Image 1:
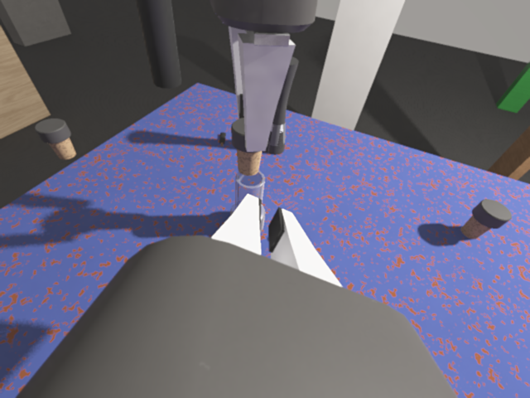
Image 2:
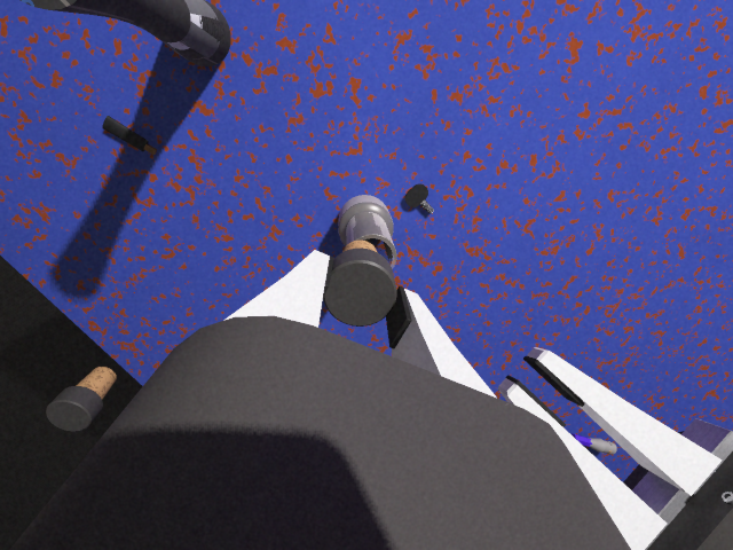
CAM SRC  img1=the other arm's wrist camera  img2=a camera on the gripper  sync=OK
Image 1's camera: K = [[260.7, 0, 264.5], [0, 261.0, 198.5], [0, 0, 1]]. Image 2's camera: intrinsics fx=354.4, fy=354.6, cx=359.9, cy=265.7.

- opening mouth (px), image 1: (250, 177)
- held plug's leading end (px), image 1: (248, 169)
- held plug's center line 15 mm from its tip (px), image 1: (248, 156)
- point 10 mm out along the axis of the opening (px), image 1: (250, 169)
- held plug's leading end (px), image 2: (359, 257)
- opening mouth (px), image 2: (372, 257)
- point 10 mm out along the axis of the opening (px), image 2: (373, 264)
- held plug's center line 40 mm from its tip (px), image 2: (359, 288)
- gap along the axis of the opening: 4.4 mm
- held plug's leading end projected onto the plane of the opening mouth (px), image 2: (359, 254)
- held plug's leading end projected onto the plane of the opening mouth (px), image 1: (248, 172)
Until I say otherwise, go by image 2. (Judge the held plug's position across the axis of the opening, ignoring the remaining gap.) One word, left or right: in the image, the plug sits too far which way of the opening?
left
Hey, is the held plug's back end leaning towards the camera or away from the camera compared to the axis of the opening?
towards
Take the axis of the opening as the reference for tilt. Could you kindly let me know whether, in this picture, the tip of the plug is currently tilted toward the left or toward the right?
The tip is tilted toward the right.
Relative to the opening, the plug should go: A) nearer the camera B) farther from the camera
B
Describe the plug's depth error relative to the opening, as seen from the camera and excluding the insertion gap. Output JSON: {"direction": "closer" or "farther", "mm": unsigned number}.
{"direction": "closer", "mm": 3.5}
